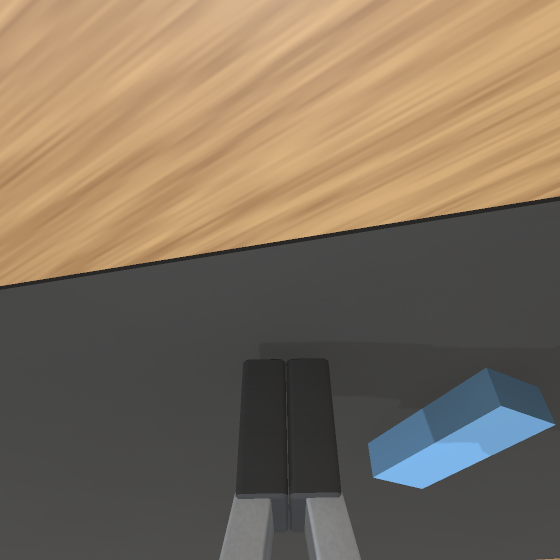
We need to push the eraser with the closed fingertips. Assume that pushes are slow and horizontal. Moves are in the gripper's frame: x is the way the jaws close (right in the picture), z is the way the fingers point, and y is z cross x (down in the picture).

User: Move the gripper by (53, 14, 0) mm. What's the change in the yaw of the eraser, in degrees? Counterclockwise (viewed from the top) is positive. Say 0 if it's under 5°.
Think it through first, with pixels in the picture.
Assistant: The push goes from (286, 384) to (478, 407).
In the picture, it goes mostly right.
The center of mass is at (450, 435).
The push's line passes above the center of mass.
Pushing right, above the center of mass, turns it clockwise.
Answer: -38

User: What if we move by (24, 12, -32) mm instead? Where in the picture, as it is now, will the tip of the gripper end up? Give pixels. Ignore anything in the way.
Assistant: (396, 534)

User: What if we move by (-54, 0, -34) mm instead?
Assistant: (26, 535)

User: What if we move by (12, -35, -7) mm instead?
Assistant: (347, 317)
